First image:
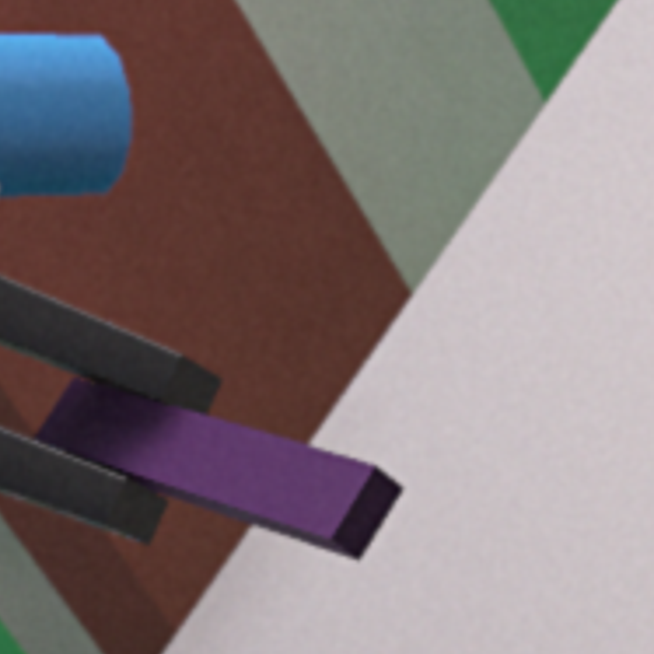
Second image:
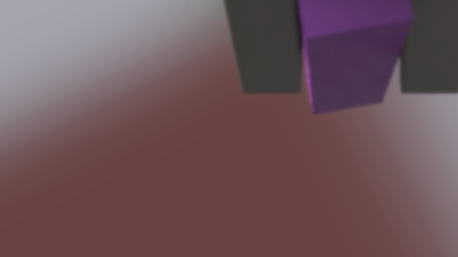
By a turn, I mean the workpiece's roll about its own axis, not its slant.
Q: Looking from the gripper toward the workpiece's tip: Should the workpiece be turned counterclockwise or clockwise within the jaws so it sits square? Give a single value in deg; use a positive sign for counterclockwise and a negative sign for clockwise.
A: -10
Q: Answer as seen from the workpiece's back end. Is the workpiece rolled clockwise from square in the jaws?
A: No
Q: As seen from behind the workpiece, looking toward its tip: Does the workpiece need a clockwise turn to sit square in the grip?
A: Yes
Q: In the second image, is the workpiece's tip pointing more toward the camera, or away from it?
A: Away
